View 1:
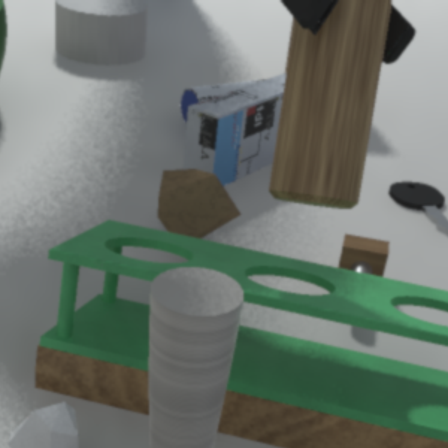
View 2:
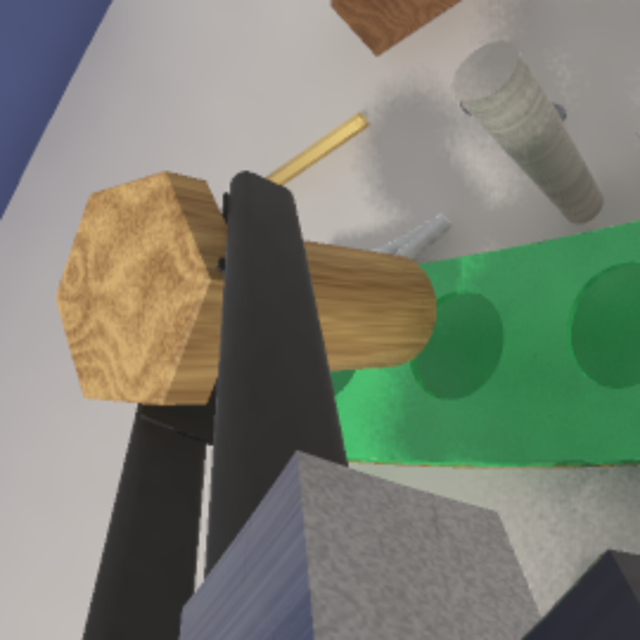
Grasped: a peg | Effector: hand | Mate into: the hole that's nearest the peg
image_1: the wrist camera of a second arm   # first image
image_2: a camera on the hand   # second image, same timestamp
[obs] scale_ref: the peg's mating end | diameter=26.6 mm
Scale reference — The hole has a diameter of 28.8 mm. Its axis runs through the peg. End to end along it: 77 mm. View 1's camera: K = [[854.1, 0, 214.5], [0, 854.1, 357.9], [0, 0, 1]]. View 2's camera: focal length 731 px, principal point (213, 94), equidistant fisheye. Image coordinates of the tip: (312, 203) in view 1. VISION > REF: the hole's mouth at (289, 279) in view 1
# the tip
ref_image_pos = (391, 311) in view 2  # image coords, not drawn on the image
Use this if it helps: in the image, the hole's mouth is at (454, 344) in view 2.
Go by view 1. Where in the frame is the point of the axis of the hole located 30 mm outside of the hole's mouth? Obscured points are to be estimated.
(309, 183)

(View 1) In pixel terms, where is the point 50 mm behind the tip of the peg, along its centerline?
(340, 28)

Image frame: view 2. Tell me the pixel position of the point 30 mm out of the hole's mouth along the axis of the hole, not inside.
(385, 321)

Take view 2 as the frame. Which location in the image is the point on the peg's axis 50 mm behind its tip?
(241, 301)

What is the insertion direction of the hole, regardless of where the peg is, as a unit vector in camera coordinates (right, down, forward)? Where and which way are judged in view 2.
[0.75, 0.42, 0.51]

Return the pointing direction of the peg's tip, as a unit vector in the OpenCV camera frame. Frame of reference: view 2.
[0.73, 0.25, 0.64]

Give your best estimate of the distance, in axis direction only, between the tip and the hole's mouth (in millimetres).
25 mm

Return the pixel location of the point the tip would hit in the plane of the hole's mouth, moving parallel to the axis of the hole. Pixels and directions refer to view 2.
(448, 331)

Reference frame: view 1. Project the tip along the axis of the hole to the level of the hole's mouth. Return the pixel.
(295, 284)

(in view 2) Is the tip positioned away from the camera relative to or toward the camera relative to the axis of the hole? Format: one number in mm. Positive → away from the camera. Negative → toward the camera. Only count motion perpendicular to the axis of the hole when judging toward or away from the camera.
3

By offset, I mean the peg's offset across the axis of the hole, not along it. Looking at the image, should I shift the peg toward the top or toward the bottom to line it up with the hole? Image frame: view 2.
Shift it toward the bottom of the image.

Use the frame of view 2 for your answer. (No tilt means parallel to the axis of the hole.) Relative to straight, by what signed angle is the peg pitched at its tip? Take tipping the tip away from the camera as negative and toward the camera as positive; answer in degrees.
-7°

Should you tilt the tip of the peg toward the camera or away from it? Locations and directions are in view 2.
toward

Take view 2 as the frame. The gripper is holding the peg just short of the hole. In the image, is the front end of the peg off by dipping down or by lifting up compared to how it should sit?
up

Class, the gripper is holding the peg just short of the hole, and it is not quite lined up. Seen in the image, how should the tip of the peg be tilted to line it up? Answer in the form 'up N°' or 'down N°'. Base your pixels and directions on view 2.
down 10°

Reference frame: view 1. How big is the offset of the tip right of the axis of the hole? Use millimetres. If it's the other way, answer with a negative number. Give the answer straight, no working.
2
